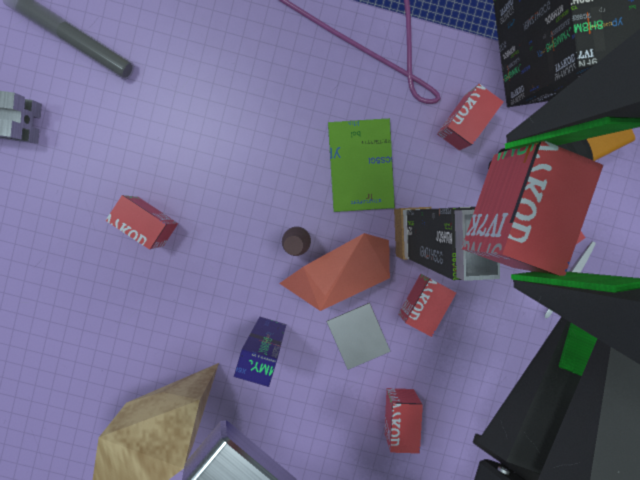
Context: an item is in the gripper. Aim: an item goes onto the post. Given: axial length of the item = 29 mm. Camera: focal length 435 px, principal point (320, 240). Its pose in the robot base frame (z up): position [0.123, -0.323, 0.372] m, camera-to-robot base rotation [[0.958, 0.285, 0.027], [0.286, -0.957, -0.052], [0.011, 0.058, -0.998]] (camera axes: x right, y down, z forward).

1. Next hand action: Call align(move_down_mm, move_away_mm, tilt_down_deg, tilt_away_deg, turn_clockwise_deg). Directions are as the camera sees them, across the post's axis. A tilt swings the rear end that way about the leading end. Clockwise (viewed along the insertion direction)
align(13.8, 4.4, 2, -6, -22)

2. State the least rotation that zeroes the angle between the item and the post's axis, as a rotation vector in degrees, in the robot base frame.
[3, -5, 0]

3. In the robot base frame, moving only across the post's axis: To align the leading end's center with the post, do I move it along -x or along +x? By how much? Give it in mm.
+x, 7.1 mm

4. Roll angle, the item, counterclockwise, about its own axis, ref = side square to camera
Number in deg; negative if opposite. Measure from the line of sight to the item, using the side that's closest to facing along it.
-22

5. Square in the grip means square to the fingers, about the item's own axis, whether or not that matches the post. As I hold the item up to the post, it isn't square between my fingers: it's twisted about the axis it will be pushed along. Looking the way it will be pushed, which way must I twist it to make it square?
Counterclockwise

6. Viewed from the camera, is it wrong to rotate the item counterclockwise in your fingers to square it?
No

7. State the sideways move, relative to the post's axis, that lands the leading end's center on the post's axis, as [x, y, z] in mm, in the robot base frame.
[7.1, -12.6, 0.0]

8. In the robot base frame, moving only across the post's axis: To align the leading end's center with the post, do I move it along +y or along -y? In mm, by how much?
-y, 12.6 mm

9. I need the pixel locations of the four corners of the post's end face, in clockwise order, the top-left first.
(462, 210), (498, 208), (500, 278), (464, 280)

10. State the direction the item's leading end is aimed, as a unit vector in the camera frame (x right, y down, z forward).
[-0.11, -0.04, 0.99]

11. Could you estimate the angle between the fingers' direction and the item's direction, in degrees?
14 deg

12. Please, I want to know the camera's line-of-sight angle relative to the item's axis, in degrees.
29 deg

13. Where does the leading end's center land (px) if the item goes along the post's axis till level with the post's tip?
(474, 212)

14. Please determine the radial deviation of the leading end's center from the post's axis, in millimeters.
14.5 mm
